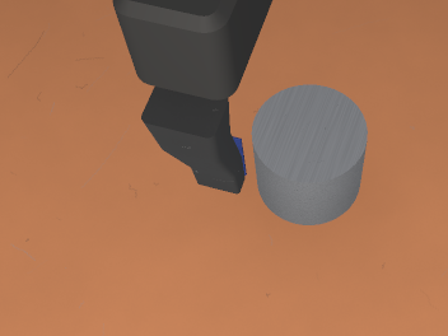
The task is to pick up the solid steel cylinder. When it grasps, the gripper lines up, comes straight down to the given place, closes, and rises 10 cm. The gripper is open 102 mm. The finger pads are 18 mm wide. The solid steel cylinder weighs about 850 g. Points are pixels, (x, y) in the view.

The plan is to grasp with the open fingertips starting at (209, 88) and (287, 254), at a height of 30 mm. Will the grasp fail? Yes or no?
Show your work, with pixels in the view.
Way in: clear.
The fingers overlap it by 16 mm from their tips.
They meet a corner or a slope.
That's too steep for friction to hold.
Answer: Yes
